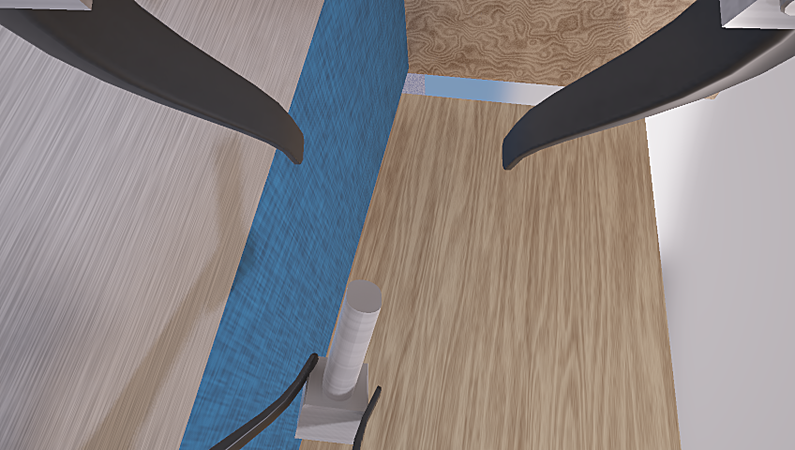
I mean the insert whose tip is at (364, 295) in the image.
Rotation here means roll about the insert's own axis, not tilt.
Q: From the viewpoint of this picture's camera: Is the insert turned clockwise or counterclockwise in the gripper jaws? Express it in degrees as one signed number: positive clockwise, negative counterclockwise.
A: -24.3

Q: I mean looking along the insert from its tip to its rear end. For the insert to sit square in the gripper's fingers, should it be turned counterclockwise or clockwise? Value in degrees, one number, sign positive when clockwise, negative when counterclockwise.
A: 24.3
